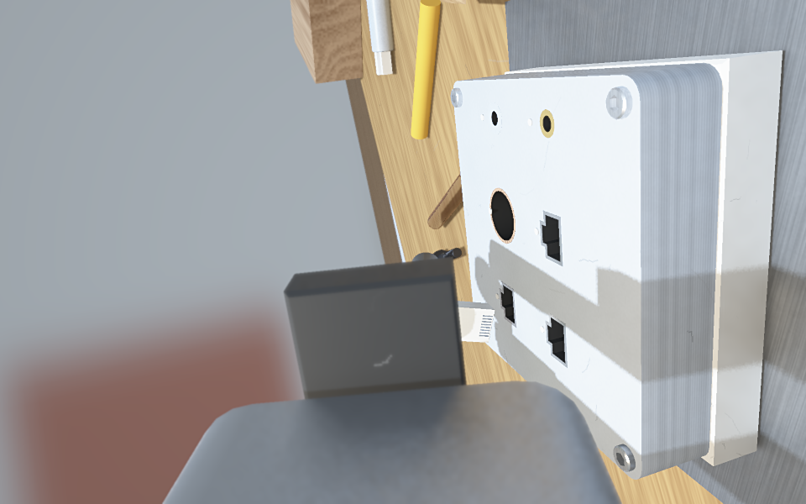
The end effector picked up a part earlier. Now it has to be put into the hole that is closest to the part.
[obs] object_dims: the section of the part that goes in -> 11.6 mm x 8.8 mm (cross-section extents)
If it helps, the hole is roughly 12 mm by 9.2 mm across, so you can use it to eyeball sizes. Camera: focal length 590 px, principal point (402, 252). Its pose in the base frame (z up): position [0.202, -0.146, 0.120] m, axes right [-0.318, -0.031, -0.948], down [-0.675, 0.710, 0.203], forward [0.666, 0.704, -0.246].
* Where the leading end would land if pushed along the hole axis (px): (510, 317)
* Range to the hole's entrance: 20.4 cm
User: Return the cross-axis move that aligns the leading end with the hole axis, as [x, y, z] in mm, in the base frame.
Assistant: [2.6, -3.8, 0.0]
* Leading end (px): (488, 322)
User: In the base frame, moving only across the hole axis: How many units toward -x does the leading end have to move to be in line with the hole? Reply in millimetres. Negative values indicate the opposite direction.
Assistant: -2.6
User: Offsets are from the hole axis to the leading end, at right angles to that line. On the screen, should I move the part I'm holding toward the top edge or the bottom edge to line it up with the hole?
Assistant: top
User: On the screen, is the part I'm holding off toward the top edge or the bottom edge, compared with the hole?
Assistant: bottom
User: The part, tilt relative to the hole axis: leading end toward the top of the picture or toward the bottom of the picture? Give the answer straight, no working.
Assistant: Down
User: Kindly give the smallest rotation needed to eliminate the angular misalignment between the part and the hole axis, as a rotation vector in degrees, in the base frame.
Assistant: [-11, -13, 0]
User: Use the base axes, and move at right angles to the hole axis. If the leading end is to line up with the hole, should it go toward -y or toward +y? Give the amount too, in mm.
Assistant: -y, 3.8 mm
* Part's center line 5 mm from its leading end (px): (474, 321)
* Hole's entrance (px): (508, 304)
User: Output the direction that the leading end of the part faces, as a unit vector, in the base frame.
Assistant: [-0.22, 0.20, -0.96]
